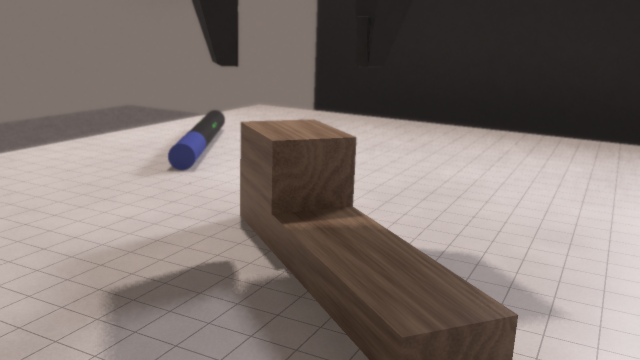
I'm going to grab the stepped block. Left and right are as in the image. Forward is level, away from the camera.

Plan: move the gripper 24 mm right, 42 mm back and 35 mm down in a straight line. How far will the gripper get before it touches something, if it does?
All the way
